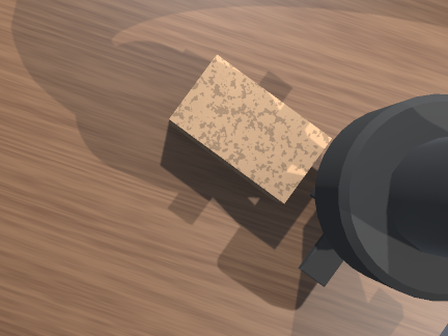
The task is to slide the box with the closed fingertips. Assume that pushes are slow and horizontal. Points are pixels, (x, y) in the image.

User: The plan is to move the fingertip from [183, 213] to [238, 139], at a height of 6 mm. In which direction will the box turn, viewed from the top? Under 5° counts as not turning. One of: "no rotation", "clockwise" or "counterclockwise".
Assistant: no rotation
